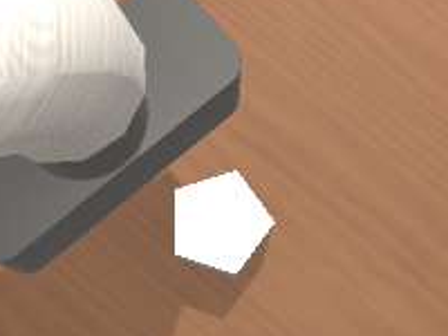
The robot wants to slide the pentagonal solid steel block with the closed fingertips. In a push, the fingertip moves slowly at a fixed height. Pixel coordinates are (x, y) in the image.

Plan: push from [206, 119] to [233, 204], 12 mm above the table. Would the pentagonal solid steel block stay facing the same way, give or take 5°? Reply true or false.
false
